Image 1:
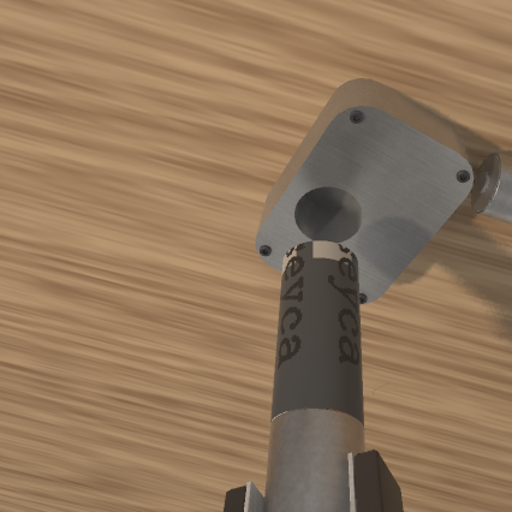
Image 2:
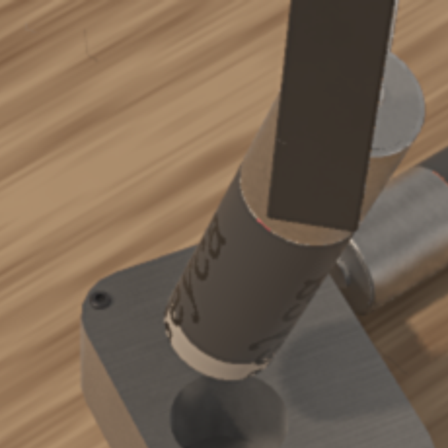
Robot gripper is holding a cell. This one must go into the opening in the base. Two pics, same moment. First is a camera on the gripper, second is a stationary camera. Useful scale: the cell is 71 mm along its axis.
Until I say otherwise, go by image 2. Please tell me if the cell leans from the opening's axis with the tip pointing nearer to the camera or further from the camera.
Further
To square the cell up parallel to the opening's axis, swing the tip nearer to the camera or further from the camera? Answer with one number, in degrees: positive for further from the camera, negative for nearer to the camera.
-6
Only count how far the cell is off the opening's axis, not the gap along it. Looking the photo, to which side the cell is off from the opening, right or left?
Left
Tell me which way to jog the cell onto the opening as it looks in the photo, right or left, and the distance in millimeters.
Right, 2.7 millimeters
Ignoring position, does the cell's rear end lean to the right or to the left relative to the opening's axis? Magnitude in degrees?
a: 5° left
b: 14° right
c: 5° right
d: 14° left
b
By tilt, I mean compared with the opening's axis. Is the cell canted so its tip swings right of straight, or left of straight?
Left
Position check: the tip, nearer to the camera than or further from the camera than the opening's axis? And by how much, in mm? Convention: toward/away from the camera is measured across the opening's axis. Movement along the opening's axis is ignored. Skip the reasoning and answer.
Further, 0.3 mm
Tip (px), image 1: [320, 263]
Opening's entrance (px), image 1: [328, 216]
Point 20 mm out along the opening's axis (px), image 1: [325, 254]
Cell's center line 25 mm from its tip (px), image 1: [318, 346]
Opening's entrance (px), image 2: [229, 419]
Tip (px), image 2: [222, 327]
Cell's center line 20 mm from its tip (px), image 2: [256, 268]
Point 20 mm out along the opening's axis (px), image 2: [235, 354]
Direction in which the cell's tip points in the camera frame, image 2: [-0.23, 0.41, 0.88]
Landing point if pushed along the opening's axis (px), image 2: [214, 416]
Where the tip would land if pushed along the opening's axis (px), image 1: [325, 209]
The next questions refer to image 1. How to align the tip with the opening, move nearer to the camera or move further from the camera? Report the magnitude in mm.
Further, 2.5 mm
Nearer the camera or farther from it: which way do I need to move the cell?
Farther from it.
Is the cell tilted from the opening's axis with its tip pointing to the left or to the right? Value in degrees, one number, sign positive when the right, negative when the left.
-3
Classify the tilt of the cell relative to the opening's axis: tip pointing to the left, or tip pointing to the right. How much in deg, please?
Left, 3°
